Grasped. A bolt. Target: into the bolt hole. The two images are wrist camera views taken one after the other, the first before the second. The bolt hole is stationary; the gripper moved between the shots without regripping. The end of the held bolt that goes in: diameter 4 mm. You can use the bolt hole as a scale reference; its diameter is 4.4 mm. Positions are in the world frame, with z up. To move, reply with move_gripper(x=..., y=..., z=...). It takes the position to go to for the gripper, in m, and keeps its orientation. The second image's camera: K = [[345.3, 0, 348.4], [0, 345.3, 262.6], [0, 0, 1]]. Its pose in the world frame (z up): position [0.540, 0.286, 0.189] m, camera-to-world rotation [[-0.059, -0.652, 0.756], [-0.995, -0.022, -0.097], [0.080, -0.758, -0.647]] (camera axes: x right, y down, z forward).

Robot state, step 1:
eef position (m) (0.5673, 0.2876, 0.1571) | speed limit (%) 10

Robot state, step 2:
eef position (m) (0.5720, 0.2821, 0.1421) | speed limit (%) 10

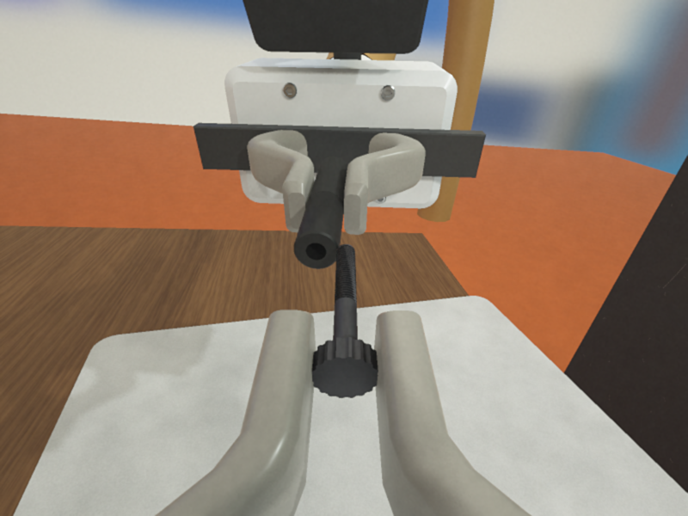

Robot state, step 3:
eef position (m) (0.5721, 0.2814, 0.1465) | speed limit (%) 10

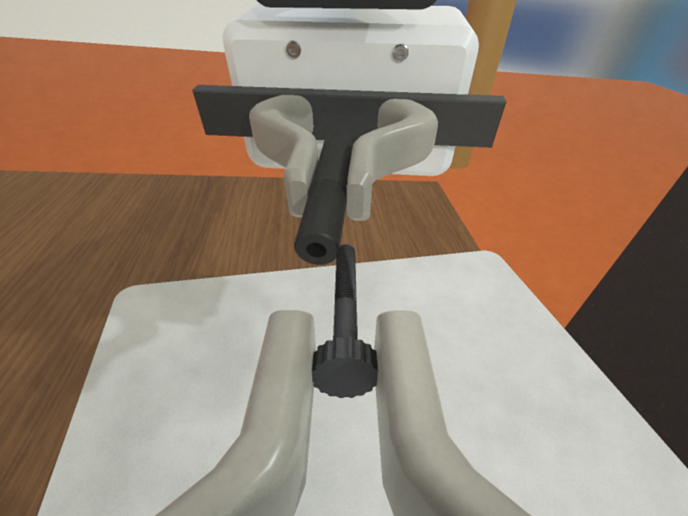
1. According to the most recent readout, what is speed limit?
10%

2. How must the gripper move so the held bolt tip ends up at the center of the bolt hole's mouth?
move_gripper(x=0.5735, y=0.2875, z=0.1455)

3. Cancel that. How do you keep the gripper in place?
move_gripper(x=0.5721, y=0.2814, z=0.1465)
